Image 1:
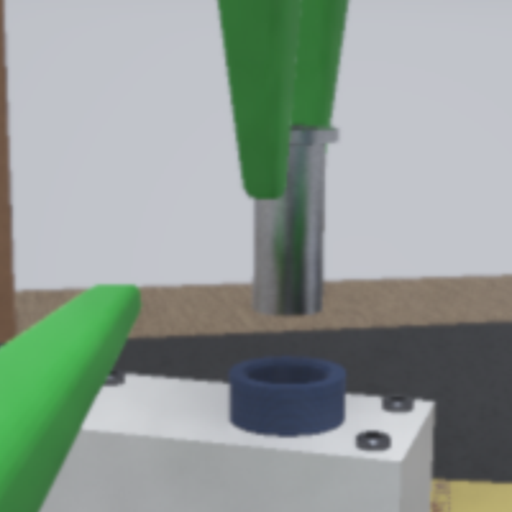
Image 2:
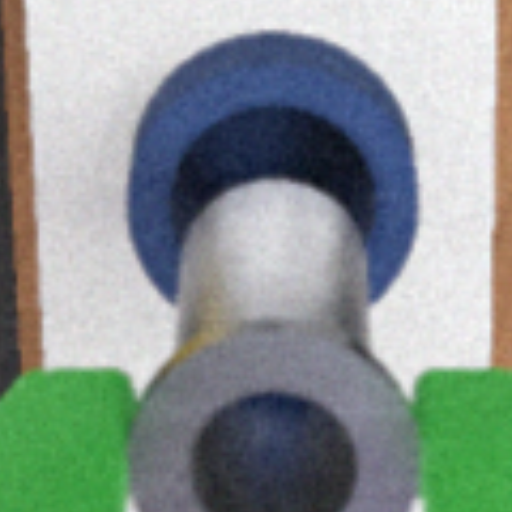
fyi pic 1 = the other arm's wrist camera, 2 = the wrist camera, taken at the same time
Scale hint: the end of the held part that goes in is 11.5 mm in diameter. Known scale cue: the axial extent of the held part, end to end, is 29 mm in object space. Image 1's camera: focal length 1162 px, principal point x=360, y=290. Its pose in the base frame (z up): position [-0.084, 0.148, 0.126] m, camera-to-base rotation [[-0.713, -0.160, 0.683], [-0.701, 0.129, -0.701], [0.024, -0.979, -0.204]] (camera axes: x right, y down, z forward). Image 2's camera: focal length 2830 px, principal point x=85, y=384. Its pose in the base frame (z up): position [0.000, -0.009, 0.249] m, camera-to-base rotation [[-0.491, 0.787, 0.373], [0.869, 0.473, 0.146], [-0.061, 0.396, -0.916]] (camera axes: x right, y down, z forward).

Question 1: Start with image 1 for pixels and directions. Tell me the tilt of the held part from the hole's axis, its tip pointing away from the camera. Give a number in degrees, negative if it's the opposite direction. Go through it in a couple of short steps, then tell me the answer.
If it were straight, the held part would be seen about 77° from end-on
It's seen about 77° from end-on
Its back end leans 77 - 77 = 0°
So: 0
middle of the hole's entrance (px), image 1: x=287, y=371
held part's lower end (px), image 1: x=287, y=308
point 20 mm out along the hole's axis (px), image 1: x=289, y=252
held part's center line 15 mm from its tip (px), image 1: x=289, y=217
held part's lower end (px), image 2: x=273, y=268
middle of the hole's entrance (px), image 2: x=272, y=208
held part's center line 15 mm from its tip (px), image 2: x=273, y=362
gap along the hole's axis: 10.7 mm
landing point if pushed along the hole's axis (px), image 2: x=273, y=210
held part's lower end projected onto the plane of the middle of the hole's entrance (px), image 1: x=287, y=371
